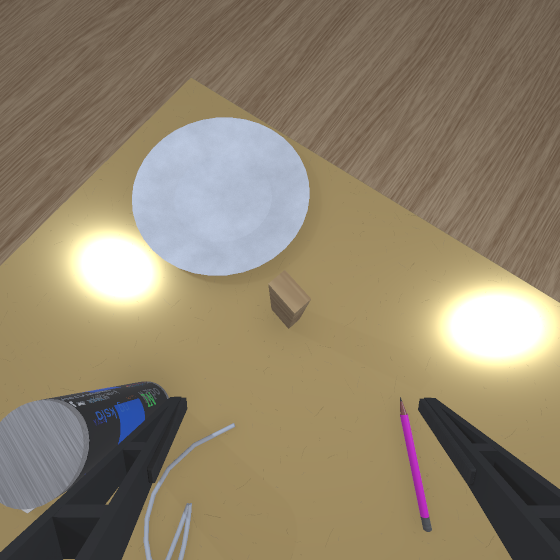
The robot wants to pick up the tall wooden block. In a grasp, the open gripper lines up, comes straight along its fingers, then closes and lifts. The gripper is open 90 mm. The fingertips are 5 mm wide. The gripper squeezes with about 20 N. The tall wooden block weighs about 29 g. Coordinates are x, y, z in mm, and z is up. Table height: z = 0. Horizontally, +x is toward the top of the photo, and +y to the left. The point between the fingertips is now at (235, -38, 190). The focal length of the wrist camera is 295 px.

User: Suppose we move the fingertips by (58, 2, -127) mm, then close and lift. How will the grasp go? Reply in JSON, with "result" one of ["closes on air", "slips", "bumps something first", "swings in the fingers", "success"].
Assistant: {"result": "success"}

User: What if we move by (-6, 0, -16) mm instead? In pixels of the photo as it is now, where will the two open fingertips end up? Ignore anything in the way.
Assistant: (196, 411) and (403, 411)

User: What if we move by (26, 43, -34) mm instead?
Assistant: (128, 339) and (301, 340)
